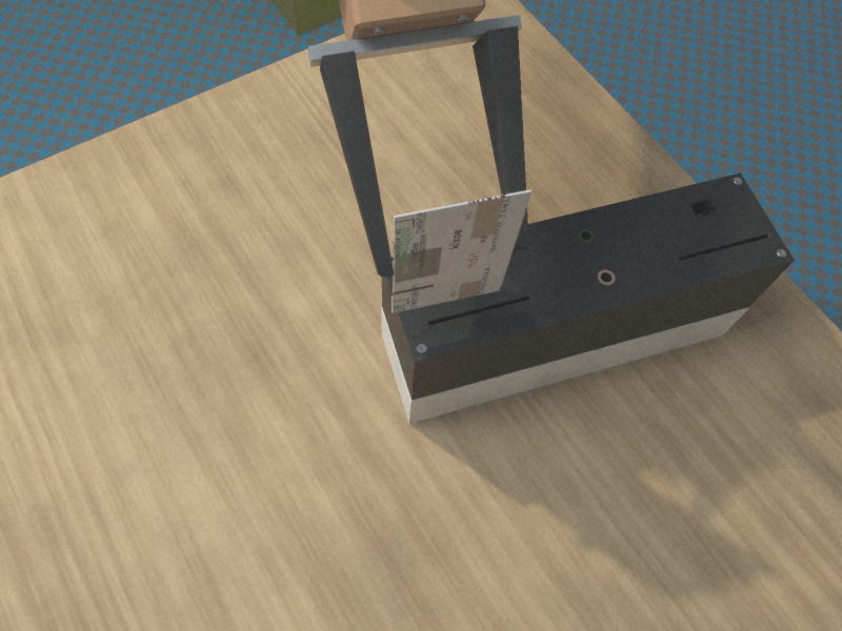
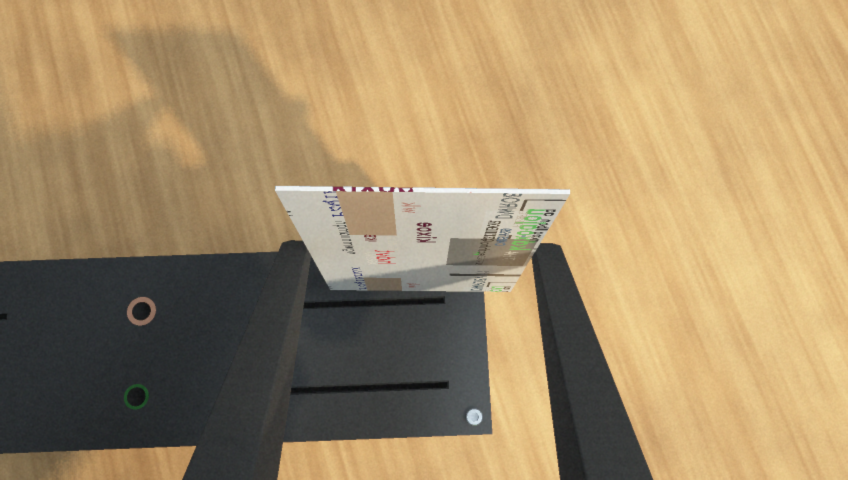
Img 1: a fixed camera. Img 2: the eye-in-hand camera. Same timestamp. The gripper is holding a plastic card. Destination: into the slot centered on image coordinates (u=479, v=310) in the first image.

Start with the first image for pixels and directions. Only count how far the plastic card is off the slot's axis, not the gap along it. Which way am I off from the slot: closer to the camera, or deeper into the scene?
Closer to the camera.
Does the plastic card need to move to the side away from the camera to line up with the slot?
Yes
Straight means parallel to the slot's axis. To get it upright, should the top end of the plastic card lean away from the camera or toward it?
away
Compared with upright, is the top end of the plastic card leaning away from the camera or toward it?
toward
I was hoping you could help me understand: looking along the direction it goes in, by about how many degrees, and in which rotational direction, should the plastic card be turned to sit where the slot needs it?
3° counterclockwise
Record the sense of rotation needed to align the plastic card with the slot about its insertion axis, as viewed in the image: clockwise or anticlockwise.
anticlockwise
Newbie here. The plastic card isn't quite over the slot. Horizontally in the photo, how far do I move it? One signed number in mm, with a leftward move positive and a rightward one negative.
-17.3 mm
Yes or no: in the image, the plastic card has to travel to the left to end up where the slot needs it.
No
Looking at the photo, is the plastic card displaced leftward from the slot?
Yes
